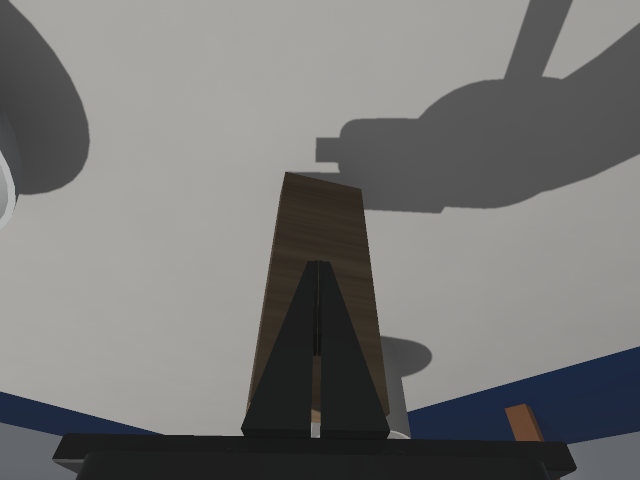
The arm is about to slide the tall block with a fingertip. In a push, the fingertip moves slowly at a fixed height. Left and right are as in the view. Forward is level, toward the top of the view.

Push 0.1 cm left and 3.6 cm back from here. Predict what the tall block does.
It starts to tip over.
